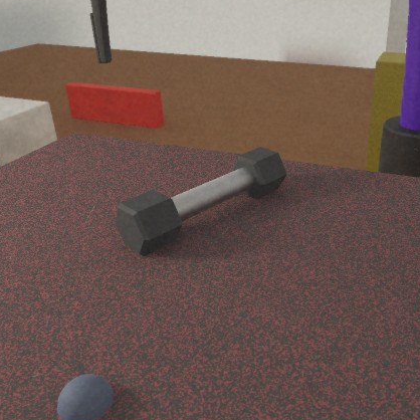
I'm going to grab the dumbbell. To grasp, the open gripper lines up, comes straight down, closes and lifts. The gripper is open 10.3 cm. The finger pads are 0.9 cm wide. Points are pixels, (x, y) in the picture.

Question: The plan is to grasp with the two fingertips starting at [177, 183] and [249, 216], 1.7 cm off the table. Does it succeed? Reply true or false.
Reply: true
